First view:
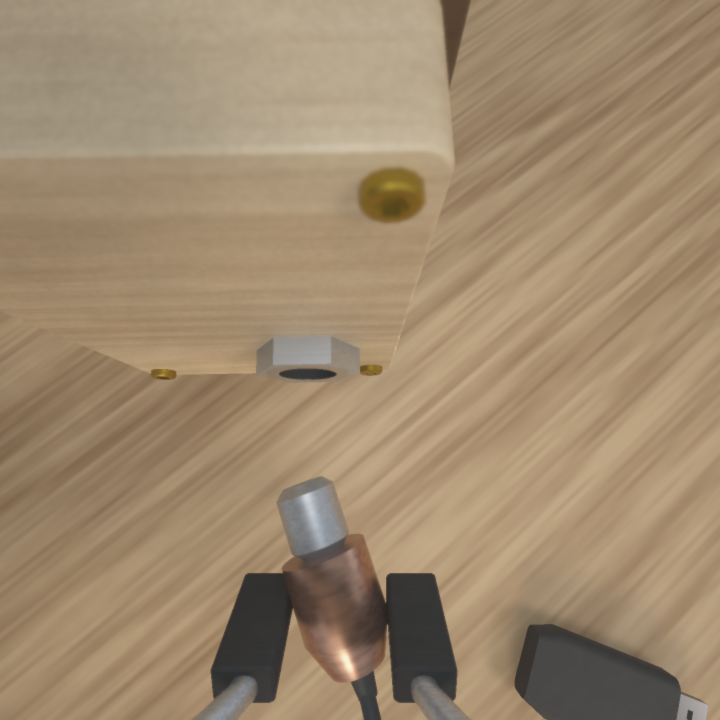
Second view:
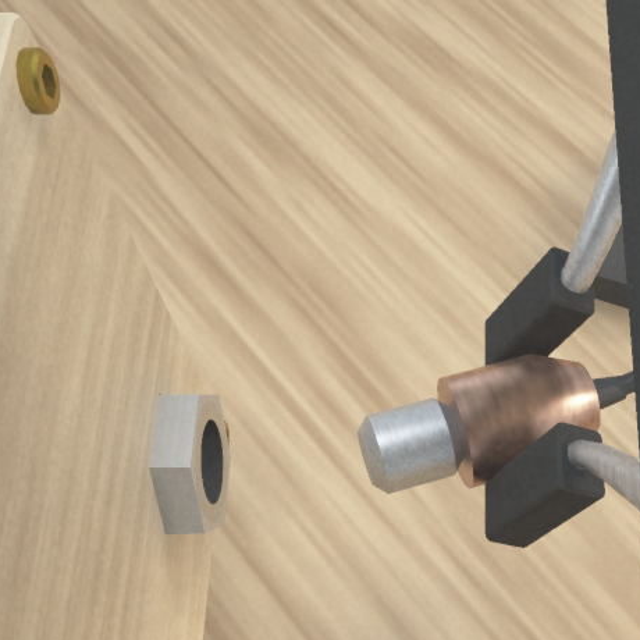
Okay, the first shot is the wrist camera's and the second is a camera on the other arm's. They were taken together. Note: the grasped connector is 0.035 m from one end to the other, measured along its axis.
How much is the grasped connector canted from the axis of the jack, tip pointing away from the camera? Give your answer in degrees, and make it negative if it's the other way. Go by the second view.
-11

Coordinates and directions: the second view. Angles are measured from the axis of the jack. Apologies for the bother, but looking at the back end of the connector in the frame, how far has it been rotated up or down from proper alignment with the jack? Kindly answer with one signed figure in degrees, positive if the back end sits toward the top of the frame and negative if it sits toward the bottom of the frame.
+15°

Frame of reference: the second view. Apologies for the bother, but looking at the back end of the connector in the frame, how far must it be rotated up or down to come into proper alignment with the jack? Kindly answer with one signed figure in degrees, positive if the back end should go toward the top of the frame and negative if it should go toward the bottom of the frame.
-15°

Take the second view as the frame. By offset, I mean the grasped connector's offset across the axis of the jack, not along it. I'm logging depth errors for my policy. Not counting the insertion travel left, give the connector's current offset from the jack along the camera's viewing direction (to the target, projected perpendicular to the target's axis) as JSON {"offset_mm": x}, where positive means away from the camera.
{"offset_mm": -2.1}

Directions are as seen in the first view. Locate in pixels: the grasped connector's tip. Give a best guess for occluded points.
(302,483)

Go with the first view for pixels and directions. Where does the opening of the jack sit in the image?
(308,374)

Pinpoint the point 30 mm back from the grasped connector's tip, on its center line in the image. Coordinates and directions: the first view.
(349,633)

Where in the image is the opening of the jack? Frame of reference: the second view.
(212,461)

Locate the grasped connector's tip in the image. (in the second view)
(365,458)

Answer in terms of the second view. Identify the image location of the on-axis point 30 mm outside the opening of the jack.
(410,459)

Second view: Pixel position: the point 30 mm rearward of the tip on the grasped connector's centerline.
(553,406)

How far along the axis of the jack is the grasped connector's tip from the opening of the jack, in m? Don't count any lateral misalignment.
0.0234 m

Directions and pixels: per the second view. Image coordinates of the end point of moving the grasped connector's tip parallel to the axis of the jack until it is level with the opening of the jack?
(208,460)

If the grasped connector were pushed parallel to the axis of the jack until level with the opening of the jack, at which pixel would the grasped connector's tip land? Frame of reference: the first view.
(303,372)

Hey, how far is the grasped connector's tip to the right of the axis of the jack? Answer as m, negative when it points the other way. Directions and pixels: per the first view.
-0.0010

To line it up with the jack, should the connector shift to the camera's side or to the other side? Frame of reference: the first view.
the other side

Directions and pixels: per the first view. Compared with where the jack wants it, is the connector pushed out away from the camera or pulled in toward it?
Pulled in
